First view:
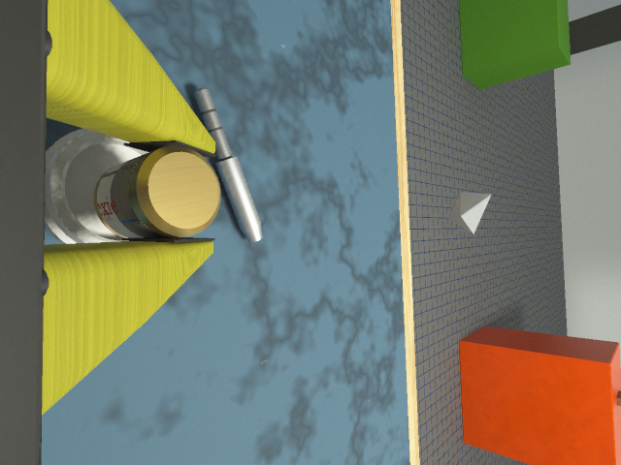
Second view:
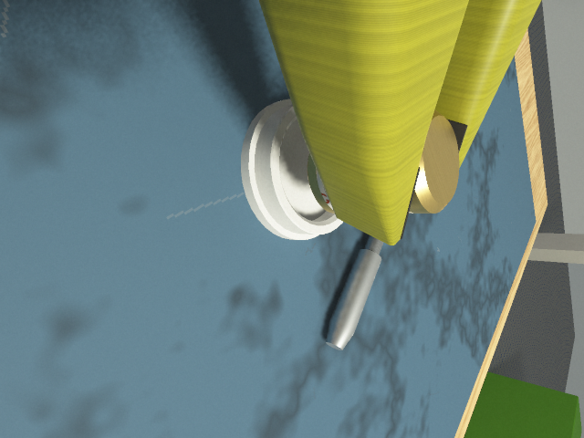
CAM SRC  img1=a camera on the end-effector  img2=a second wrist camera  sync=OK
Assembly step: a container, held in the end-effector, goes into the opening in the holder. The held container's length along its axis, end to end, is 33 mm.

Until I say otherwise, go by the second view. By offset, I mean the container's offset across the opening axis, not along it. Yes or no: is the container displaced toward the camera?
Yes
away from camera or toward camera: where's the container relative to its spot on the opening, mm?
toward camera, 4 mm
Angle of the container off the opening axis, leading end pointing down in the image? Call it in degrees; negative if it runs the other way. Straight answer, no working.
0
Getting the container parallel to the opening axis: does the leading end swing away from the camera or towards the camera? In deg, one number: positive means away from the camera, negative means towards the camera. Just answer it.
0
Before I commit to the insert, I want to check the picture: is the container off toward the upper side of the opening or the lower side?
It's off toward the lower side in the picture.
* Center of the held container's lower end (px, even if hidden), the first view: (132, 201)
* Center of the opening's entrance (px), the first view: (123, 190)
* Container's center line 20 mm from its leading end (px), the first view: (162, 195)
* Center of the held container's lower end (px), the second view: (330, 172)
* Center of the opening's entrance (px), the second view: (320, 168)
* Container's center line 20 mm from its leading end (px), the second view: (392, 165)
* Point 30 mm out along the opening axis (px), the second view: (410, 157)
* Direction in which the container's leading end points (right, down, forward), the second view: [-0.72, 0.00, 0.69]
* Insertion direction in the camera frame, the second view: [-0.72, 0.00, 0.70]
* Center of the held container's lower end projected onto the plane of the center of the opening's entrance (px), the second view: (312, 174)
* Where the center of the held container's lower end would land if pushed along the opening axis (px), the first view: (124, 203)
